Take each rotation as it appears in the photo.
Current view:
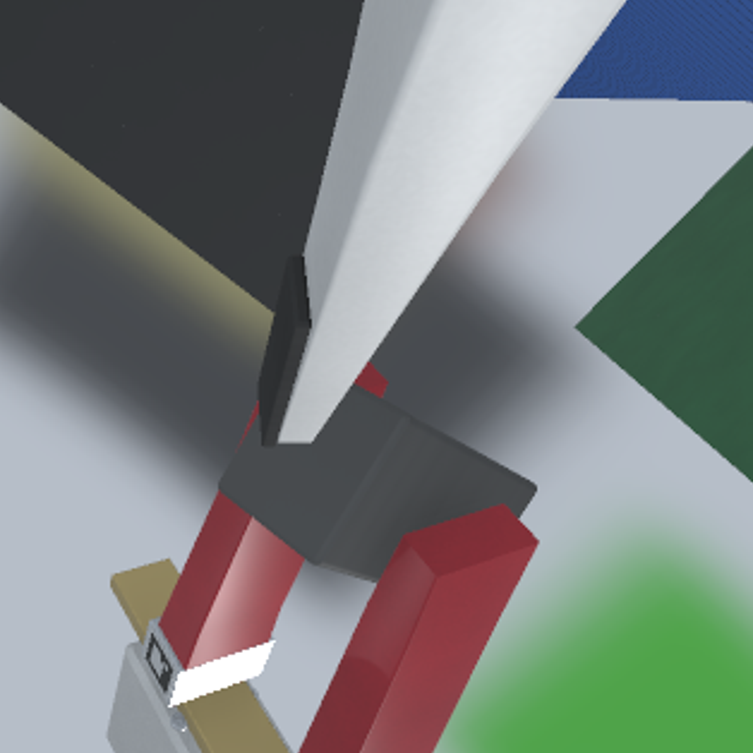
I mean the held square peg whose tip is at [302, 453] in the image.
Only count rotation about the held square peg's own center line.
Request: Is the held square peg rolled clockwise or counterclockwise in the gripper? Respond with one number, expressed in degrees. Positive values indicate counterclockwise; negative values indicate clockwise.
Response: 15.2
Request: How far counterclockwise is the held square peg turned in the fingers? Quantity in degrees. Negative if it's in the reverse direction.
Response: 15.2
